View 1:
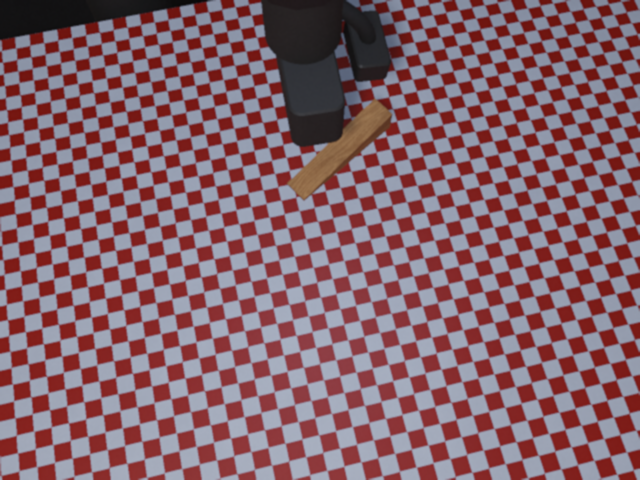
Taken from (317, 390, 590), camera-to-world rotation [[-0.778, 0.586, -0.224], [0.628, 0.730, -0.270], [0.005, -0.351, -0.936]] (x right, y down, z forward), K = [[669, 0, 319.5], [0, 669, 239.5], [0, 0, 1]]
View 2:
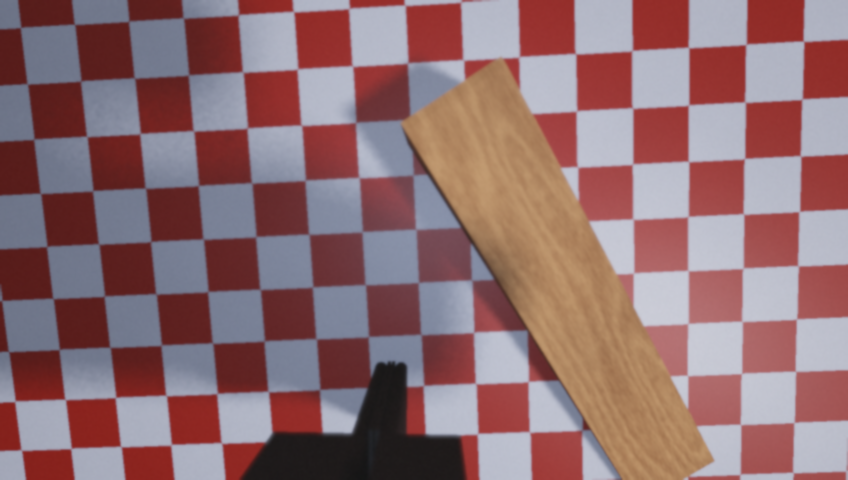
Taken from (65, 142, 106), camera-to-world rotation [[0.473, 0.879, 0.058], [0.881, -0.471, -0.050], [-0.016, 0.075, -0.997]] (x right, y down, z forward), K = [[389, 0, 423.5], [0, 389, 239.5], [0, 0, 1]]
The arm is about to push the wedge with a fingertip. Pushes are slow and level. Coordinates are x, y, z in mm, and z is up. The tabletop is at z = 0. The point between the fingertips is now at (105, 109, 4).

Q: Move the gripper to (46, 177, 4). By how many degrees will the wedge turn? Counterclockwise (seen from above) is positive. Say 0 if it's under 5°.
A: -28
